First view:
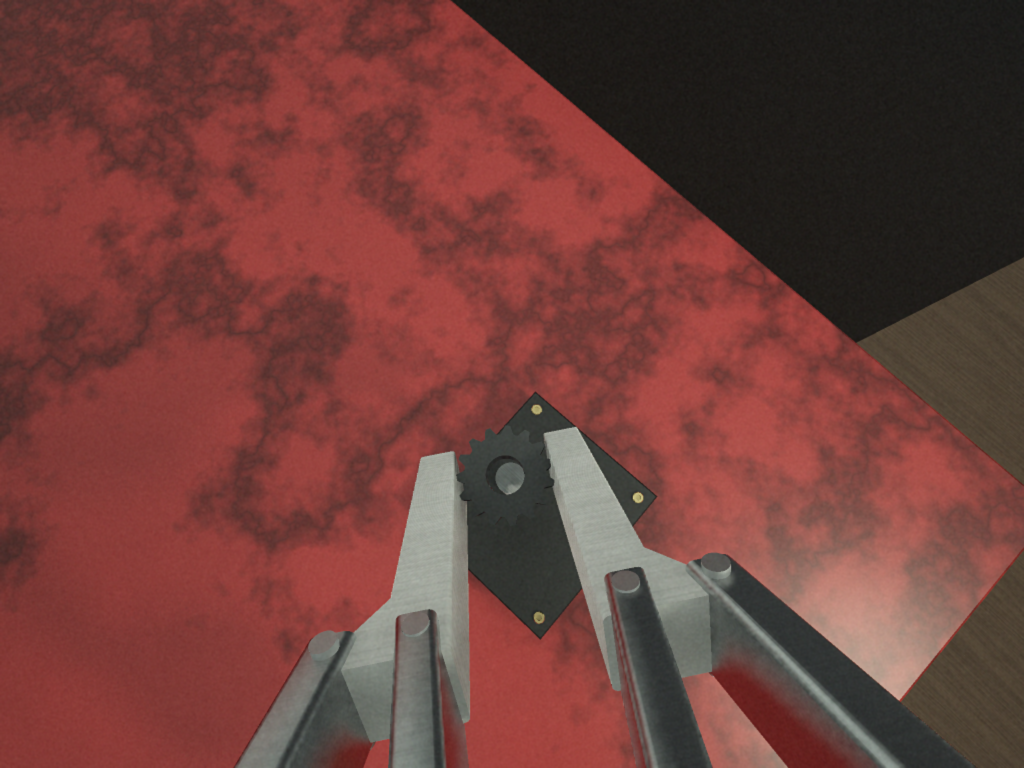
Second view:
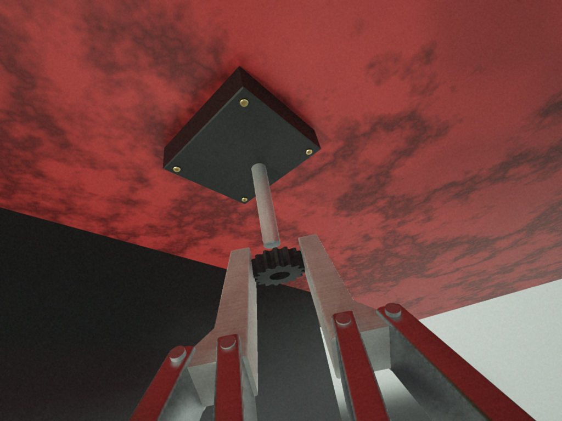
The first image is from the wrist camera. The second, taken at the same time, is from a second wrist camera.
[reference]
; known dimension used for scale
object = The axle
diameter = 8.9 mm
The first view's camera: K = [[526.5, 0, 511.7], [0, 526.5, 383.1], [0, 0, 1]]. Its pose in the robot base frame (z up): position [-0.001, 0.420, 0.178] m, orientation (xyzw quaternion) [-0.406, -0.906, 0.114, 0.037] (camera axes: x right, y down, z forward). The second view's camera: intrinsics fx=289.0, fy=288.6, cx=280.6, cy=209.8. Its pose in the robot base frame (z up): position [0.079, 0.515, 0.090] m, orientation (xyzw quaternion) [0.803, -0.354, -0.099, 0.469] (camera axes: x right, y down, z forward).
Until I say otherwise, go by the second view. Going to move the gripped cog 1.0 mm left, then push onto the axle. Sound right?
Yes. It's already straight, so go ahead.
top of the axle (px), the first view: [510, 477]
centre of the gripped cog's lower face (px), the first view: [506, 477]
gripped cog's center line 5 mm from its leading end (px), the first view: [505, 475]
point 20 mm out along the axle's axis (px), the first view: [508, 473]
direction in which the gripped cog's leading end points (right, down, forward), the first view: [0.02, 0.24, 0.97]
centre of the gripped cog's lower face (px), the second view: [276, 258]
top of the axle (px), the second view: [272, 244]
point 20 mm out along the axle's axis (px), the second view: [278, 281]
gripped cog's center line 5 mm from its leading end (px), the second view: [278, 267]
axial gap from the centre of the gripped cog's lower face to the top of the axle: 8.0 mm
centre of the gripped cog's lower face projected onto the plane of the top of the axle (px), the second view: [274, 244]
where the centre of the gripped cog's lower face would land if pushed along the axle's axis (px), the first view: [507, 478]
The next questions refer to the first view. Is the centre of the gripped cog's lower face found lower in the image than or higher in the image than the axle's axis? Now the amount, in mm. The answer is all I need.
lower, 0.2 mm
